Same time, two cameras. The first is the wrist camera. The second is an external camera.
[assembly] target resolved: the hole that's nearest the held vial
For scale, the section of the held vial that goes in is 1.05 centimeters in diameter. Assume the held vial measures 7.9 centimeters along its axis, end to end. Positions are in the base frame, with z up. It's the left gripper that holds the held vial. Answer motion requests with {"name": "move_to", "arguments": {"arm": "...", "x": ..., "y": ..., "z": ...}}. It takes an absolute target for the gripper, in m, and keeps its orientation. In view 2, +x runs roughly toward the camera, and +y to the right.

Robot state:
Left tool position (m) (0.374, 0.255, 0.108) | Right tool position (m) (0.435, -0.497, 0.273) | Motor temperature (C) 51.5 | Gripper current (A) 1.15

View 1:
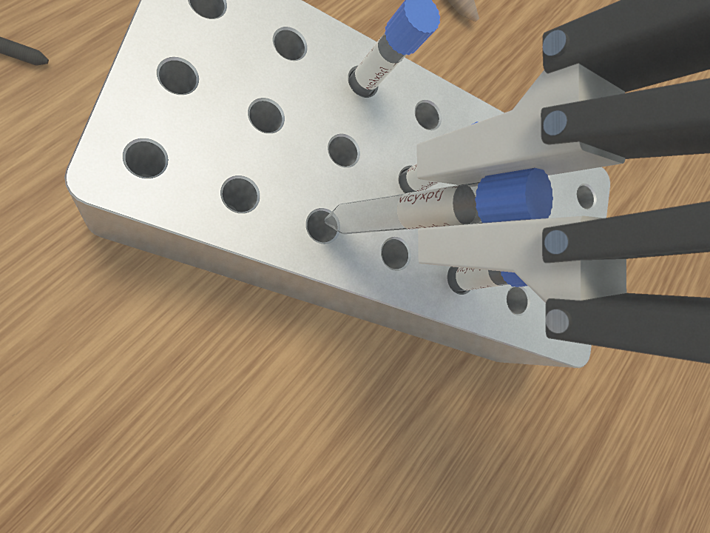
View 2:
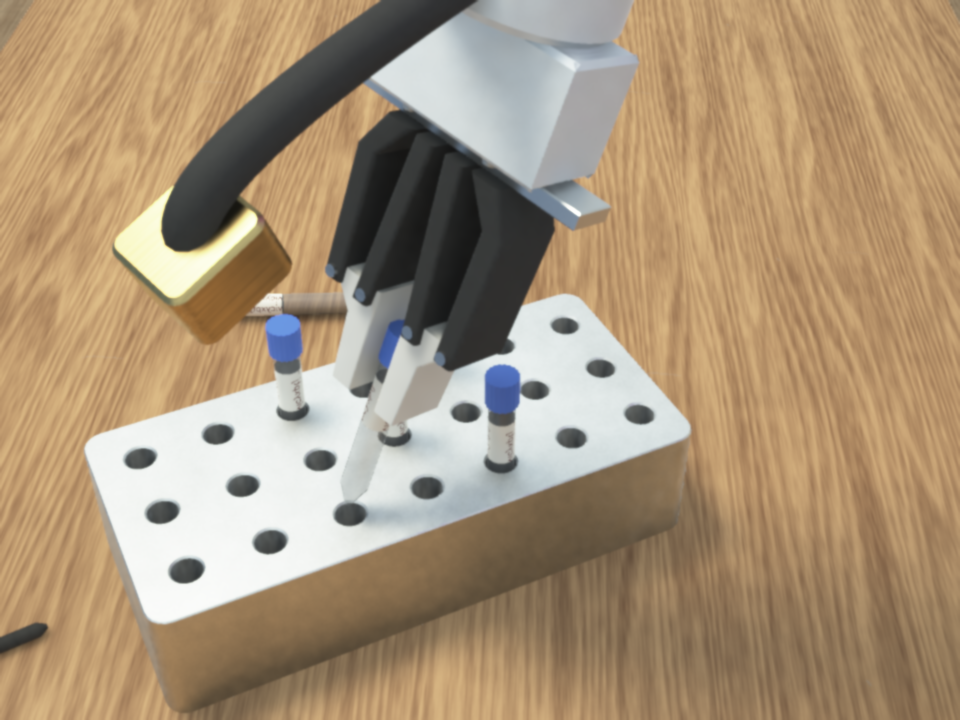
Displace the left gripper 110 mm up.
{"name": "move_to", "arguments": {"arm": "left", "x": 0.374, "y": 0.255, "z": 0.218}}
